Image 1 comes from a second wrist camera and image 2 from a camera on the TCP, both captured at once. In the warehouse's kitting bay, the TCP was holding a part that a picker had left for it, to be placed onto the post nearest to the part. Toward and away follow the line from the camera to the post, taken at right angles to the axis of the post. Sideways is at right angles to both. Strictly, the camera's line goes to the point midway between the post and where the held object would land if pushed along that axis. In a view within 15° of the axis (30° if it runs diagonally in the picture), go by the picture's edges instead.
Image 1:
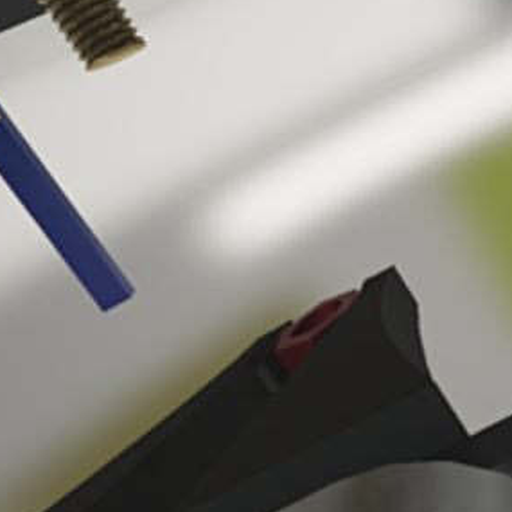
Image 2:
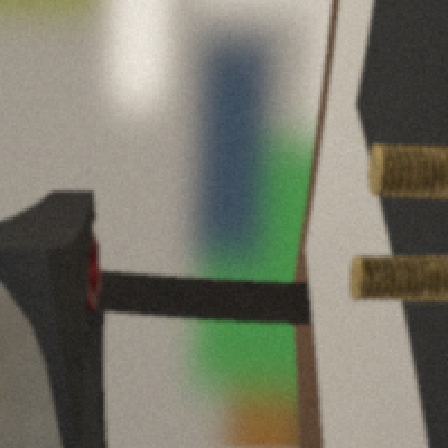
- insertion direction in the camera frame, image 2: [1.00, 0.05, -0.03]
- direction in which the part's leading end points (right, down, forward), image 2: [1.00, -0.02, 0.02]
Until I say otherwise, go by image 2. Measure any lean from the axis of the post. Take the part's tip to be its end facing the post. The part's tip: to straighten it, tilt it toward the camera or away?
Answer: Toward, by 2°.
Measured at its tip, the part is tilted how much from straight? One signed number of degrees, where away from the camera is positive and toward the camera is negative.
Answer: +2°
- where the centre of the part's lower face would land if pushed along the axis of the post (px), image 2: [349, 284]
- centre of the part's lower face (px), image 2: [93, 269]
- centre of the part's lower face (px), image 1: [316, 318]
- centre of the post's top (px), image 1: [118, 58]
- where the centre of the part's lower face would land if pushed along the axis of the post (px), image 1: [144, 48]
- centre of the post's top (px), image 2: [353, 277]
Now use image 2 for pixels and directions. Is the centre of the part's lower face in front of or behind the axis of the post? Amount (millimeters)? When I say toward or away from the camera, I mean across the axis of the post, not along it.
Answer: behind, 4.0 mm
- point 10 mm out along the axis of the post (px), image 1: [155, 115]
